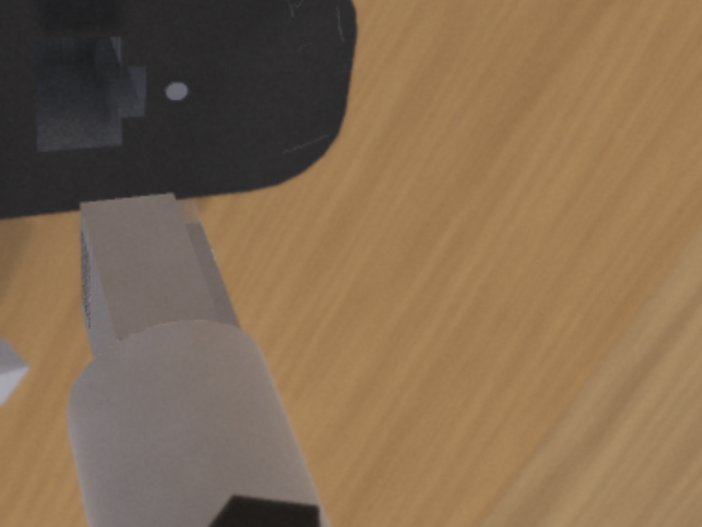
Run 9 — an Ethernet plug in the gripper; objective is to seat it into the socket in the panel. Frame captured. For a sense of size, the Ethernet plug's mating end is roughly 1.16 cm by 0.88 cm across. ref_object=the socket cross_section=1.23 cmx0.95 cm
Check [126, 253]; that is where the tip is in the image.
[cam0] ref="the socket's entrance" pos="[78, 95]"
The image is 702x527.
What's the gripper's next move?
It's lined up and straight, so guide it straight in.
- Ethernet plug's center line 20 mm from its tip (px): [184, 446]
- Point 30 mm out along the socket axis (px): [145, 314]
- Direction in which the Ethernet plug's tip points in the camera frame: [-0.48, -0.60, 0.64]
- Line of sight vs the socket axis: 34 deg
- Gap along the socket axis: 23 mm
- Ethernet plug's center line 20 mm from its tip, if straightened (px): [184, 445]
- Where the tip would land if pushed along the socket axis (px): [78, 94]
